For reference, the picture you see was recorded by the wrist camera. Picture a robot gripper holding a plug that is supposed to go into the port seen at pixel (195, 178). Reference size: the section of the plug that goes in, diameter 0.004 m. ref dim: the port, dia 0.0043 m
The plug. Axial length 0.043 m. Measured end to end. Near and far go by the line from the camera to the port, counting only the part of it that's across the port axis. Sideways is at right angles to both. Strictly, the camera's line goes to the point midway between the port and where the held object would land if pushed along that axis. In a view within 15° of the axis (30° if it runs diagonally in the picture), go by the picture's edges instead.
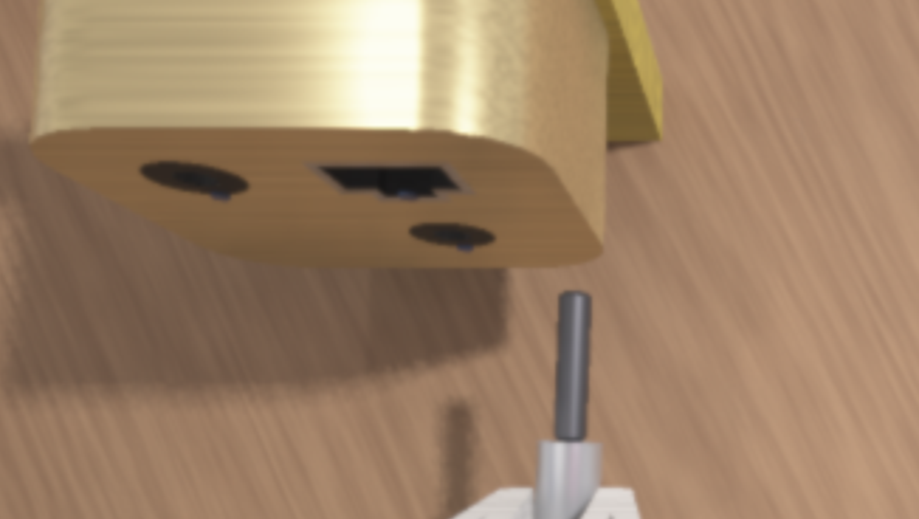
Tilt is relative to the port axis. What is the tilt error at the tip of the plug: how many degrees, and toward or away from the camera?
8.1° toward the camera
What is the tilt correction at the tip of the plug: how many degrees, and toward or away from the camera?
8.1° away from the camera
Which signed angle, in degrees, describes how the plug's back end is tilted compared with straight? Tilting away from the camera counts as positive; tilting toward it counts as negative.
+8.1°
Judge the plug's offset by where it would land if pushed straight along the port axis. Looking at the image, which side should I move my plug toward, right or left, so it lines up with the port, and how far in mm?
Left, 39.8 mm
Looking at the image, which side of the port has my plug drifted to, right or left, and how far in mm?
Right, 39.8 mm
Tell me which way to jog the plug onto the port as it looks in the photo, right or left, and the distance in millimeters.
Left, 39.8 millimeters
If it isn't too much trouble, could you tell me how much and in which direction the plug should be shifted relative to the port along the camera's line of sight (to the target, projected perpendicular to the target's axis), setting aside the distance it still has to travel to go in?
6.3 mm toward the camera
